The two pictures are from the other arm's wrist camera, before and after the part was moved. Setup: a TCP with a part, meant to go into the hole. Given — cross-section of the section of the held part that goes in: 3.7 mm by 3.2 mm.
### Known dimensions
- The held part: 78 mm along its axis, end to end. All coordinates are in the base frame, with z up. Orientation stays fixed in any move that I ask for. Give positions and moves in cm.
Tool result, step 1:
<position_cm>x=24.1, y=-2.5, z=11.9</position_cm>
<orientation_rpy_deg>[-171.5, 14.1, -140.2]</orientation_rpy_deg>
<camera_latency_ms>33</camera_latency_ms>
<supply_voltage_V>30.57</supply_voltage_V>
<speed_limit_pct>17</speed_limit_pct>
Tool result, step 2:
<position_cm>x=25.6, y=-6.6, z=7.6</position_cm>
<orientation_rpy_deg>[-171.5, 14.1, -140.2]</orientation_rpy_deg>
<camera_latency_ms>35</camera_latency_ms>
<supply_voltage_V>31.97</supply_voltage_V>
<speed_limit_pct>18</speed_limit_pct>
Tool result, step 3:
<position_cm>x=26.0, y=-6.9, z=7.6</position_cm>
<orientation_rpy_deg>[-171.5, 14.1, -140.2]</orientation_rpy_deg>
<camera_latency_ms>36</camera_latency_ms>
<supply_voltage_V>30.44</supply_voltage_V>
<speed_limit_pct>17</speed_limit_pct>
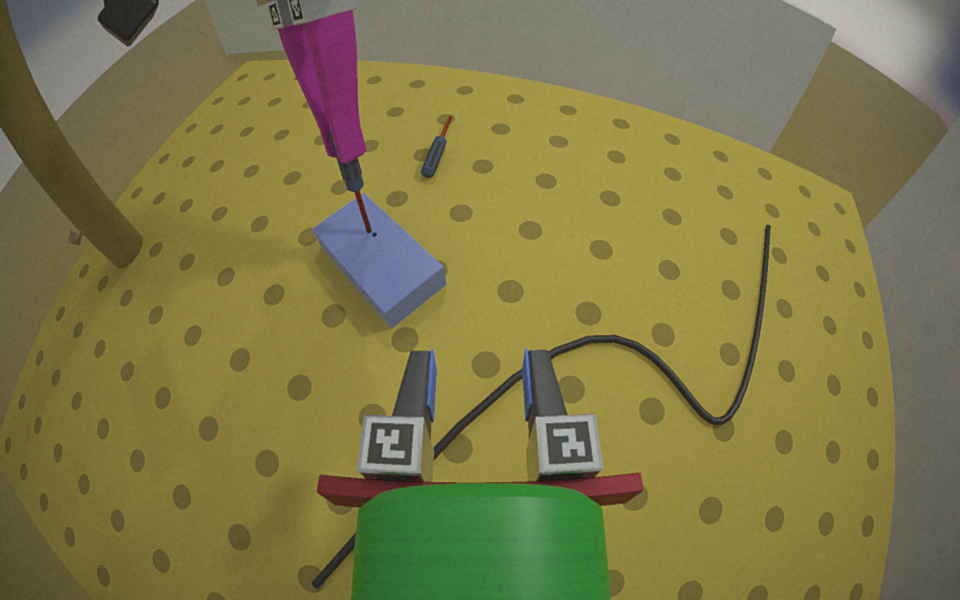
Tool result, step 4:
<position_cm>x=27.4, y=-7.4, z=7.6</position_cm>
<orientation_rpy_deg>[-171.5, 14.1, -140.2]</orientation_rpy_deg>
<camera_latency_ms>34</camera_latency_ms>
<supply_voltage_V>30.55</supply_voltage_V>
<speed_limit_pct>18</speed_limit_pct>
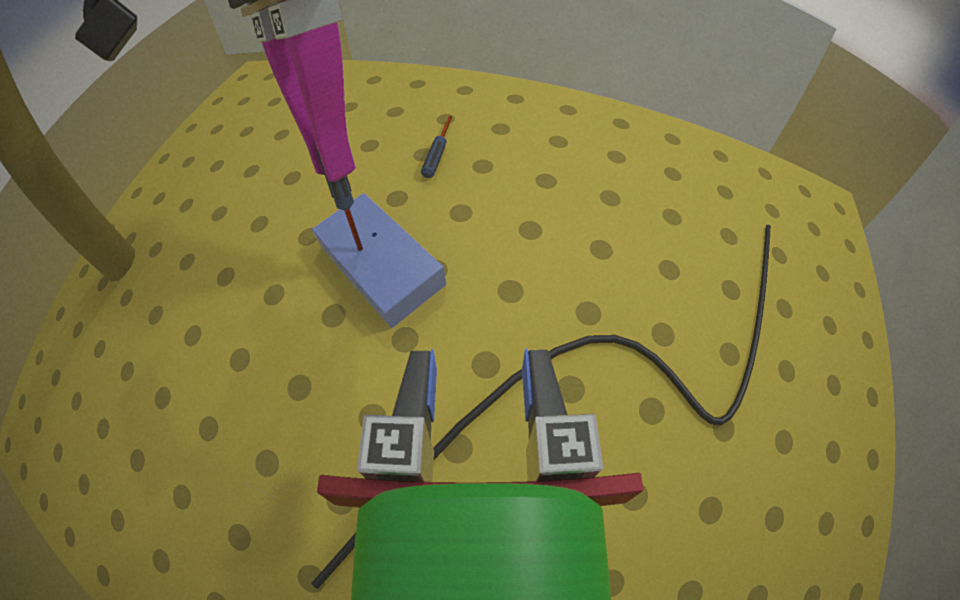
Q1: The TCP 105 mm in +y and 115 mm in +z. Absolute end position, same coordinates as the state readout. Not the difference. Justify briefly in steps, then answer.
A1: Now at x=27.4, y=-7.4, z=7.6
Move by x=0.0, y=10.5, z=11.5
x: 27.4 + 0.0 = 27.4
y: -7.4 + 10.5 = 3.1
z: 7.6 + 11.5 = 19.1
So: x=27.4, y=3.1, z=19.1
